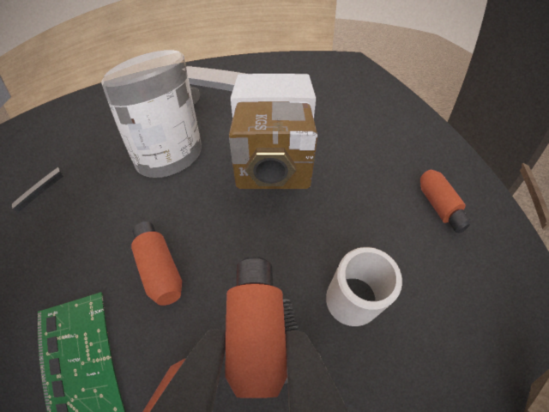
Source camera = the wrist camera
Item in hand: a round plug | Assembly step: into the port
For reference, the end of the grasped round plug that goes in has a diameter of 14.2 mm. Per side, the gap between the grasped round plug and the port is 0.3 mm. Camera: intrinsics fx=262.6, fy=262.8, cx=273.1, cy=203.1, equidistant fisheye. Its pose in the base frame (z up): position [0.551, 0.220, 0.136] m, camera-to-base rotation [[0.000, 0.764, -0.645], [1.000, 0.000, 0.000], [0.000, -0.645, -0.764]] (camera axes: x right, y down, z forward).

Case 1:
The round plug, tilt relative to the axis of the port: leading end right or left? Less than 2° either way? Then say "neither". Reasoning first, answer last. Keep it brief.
Leading end at [254, 262]
50 mm back along its center line: [256, 389]
If it were straight, that would be at [250, 389]
The difference has a component of 6.7 px right
At about 3.0 px/mm, that's 6.7 / 3.0 = 2.2 mm
Its back end leans asin(2.2 / 50) = 3° that way, so its leading end points left
Final answer: left
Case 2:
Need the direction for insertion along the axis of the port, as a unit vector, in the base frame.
[-1.00, 0.00, 0.00]
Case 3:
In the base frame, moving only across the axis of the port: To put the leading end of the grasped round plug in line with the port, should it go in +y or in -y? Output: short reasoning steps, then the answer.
Move right ≈ 6.0 mm, along [0.00, 1.00, -0.05]
Move away from the camera ≈ -4.5 mm, along [0.00, -0.05, -1.00]
y: 6.0 × 1.0 + -4.5 × -0.05 = 6.2 mm
Final answer: +y
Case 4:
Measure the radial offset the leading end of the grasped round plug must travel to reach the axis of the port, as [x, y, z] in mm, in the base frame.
[0.0, 6.3, 4.2]
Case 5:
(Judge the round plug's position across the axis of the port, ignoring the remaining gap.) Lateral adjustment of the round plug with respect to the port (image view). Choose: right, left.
Right
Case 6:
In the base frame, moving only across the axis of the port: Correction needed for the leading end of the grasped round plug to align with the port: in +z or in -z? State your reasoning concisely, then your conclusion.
Move right ≈ 6.0 mm, along [0.00, 1.00, -0.05]
Move away from the camera ≈ -4.5 mm, along [0.00, -0.05, -1.00]
z: 6.0 × -0.05 + -4.5 × -1.0 = 4.2 mm
Final answer: +z
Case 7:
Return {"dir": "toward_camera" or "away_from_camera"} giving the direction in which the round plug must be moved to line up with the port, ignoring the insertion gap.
{"dir": "toward_camera"}
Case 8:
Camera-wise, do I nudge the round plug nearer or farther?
nearer
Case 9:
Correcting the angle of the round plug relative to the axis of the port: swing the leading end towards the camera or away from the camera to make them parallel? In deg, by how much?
0°
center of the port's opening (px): [270, 171]
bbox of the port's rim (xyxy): [256, 160, 285, 181]
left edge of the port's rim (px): [256, 170]
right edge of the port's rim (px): [285, 171]
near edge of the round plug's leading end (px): [254, 256]
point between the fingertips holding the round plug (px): [256, 335]
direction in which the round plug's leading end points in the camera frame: [-0.04, -0.77, 0.64]
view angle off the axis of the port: 43°
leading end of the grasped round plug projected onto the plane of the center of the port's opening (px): [258, 177]
